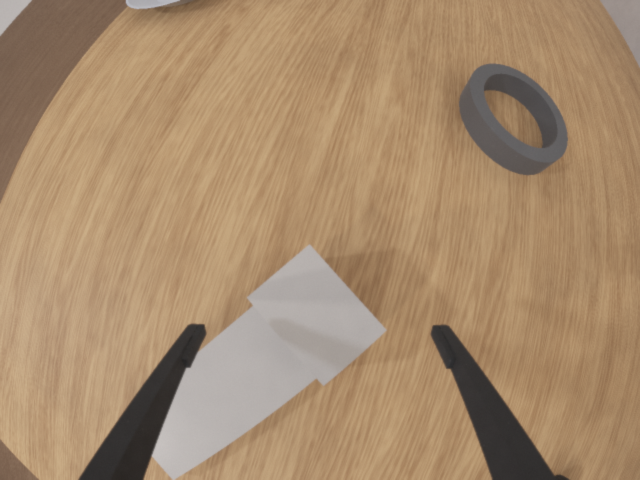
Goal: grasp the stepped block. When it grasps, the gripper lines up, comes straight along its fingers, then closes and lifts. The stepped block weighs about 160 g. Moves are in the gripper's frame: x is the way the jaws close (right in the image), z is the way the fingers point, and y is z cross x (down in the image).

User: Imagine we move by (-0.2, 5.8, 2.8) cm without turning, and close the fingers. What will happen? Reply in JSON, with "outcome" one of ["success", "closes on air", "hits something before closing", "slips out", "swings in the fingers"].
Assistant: {"outcome": "hits something before closing"}

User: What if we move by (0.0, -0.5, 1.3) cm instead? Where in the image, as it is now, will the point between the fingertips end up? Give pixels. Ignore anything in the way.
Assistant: (318, 305)

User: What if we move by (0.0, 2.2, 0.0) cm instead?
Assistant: (318, 371)

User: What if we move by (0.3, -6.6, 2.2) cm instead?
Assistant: (327, 149)

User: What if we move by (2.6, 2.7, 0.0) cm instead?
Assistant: (376, 378)

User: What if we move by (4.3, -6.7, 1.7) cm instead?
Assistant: (434, 153)

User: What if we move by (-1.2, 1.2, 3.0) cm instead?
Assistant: (294, 313)

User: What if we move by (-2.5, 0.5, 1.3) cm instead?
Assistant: (261, 322)

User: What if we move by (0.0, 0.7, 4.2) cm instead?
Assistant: (318, 292)
